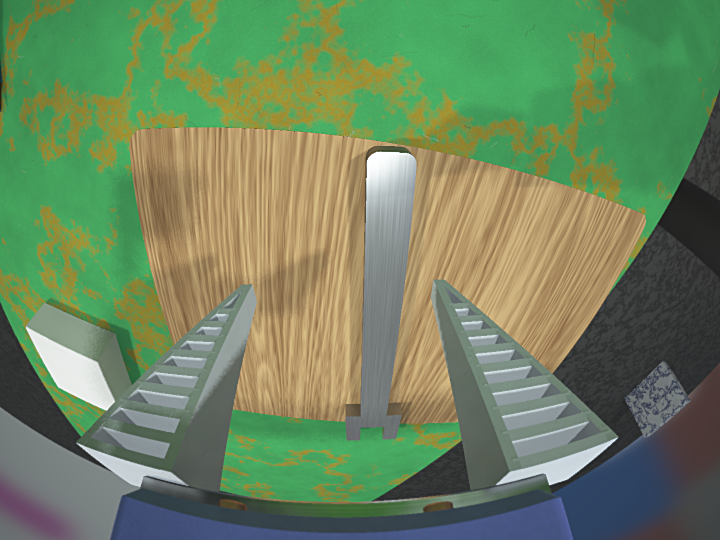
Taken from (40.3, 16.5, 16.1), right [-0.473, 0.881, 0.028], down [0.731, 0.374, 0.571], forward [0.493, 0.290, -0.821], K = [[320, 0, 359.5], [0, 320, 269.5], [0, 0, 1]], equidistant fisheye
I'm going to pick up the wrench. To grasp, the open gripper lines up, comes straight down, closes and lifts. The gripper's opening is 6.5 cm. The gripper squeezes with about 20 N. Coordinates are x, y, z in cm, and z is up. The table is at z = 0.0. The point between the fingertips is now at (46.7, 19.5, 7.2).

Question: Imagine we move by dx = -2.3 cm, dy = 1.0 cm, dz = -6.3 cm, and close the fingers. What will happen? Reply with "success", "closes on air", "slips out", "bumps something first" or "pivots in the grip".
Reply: pivots in the grip
